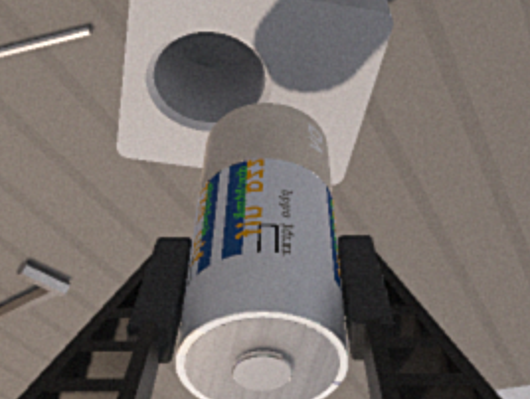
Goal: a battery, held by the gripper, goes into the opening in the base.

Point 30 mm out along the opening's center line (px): (198, 151)
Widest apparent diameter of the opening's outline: 113 px
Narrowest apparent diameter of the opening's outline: 90 px
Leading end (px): (266, 150)
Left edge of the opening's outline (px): (152, 78)
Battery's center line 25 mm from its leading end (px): (265, 221)
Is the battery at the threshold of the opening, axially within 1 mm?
No
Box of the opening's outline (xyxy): [152, 35, 265, 126]
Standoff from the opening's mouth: 25 mm
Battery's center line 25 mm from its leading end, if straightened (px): (265, 221)
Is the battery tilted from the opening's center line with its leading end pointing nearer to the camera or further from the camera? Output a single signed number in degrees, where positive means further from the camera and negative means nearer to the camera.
0
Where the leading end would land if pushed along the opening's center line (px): (268, 95)
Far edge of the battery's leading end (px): (261, 194)
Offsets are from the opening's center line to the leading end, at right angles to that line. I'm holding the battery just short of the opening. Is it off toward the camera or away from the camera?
It's off away from the camera.
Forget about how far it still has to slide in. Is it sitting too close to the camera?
No
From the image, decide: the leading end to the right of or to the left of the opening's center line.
Right
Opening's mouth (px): (209, 82)
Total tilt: 0°
